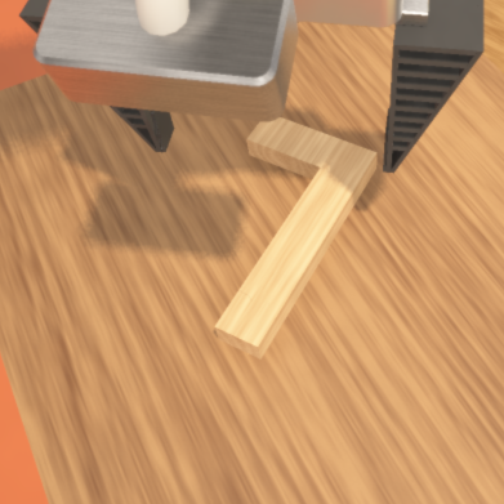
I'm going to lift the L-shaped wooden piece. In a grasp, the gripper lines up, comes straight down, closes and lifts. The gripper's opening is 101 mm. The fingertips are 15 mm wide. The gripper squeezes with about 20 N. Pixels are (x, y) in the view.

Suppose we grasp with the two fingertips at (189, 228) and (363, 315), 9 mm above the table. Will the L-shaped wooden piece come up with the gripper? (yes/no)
yes
